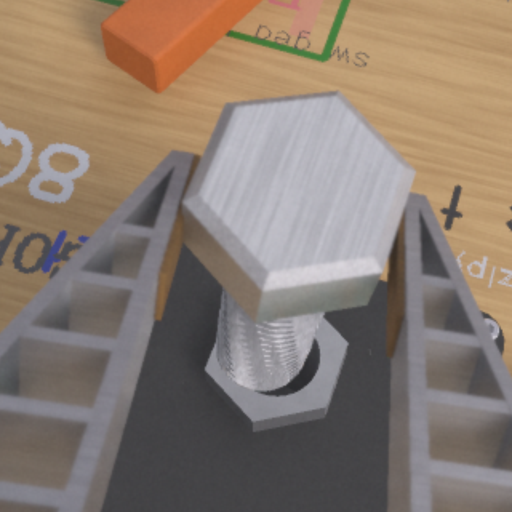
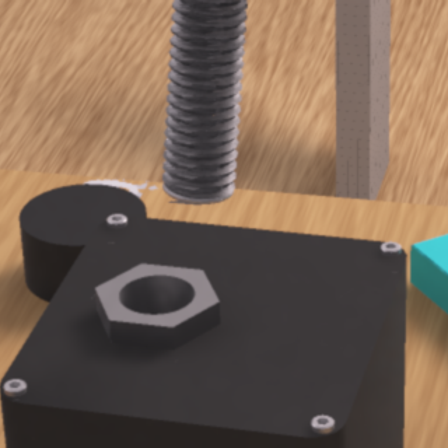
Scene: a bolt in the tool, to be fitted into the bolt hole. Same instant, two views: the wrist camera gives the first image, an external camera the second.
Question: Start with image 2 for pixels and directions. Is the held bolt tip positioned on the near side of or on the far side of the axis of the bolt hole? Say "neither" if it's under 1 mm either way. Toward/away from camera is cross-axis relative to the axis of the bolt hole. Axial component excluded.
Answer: Near side
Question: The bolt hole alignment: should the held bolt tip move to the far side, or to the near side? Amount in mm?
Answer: Far side, 3.5 mm
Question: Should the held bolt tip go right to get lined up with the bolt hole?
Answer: No
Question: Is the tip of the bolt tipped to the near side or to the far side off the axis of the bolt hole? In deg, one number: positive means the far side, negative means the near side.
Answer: -4.5
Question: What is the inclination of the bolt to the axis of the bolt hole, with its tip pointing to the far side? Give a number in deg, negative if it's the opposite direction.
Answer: -4.5
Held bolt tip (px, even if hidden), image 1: [261, 348]
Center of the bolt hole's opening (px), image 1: [277, 355]
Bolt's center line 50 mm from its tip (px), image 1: [282, 264]
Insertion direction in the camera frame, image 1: [-0.11, 0.49, 0.86]
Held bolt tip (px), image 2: [198, 190]
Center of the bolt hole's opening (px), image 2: [156, 294]
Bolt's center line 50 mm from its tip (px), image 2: [209, 12]
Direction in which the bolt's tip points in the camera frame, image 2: [-0.08, 0.87, 0.49]
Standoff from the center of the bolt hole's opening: 34.0 mm
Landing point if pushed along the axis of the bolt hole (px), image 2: [203, 298]
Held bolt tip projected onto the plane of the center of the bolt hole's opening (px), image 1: [261, 404]
